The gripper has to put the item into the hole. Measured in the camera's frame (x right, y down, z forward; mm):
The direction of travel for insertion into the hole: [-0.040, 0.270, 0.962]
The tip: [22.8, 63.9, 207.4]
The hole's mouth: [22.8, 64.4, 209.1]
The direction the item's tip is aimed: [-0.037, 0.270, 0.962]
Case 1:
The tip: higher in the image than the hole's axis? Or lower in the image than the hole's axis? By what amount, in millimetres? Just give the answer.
0.0 mm

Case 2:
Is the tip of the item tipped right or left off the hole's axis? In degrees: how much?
0 deg

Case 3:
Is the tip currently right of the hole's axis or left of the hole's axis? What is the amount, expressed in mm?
0.0 mm
